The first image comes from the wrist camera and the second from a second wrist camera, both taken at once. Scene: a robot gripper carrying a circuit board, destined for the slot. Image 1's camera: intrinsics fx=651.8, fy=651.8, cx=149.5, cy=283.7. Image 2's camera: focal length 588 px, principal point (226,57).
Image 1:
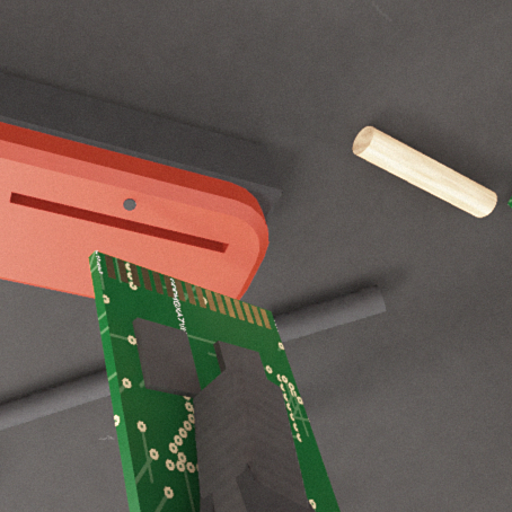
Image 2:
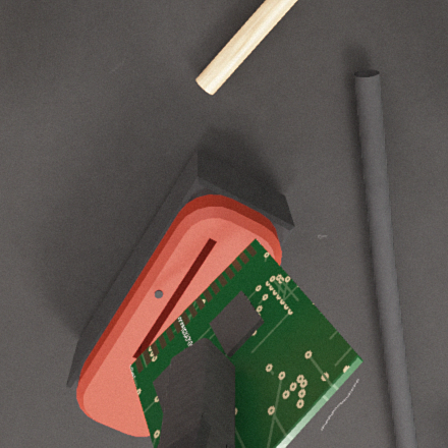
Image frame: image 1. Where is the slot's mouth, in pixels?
(122,223)
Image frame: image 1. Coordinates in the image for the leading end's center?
(188,286)
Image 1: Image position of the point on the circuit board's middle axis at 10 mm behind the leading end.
(204,345)
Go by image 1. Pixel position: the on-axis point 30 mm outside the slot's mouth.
(124,366)
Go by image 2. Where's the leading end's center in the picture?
(196,302)
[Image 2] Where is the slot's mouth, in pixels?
(173,300)
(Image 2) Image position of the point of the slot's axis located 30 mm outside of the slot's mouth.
(168,414)
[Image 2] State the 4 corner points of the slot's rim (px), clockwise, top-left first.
(209,237), (217,241), (139,360), (132,357)
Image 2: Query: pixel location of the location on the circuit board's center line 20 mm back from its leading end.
(231,367)
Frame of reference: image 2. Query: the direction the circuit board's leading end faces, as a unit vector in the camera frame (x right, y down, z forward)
[-0.34, -0.16, 0.93]
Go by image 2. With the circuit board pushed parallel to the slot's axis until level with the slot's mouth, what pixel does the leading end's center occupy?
(195,266)
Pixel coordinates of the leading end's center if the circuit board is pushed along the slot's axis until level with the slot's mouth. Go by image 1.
(182,237)
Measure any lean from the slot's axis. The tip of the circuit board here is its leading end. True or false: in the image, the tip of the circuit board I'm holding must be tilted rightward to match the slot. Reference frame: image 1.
True
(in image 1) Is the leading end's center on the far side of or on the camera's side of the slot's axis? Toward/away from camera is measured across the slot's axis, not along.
far side
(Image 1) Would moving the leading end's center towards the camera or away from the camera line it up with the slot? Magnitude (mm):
3.5 mm towards
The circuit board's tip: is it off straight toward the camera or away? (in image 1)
Toward, by 16°.
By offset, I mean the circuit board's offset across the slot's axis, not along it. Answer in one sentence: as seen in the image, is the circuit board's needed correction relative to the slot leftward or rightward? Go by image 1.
Its needed correction is leftward.
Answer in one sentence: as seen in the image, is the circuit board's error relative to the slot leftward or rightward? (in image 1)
Its error is rightward.
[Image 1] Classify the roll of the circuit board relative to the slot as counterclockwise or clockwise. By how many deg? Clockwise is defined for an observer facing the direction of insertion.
20 degrees clockwise
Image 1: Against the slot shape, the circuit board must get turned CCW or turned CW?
CCW
